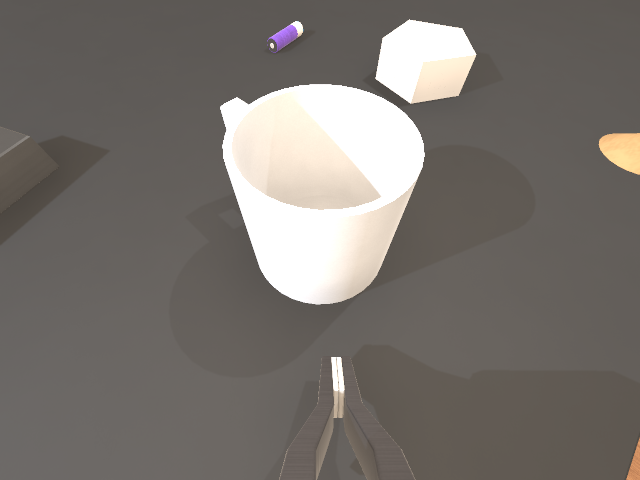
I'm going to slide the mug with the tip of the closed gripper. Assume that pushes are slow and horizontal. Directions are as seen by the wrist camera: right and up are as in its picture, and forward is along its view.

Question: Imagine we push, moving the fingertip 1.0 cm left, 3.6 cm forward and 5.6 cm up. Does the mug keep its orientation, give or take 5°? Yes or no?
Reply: Yes

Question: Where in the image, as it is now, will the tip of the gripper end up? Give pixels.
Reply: (315, 246)

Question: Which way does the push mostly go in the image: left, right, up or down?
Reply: up

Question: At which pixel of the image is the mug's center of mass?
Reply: (313, 204)

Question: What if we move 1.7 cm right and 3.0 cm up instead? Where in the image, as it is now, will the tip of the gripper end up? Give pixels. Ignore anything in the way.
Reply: (372, 304)

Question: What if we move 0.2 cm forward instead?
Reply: (335, 367)

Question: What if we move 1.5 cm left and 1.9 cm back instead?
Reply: (300, 390)
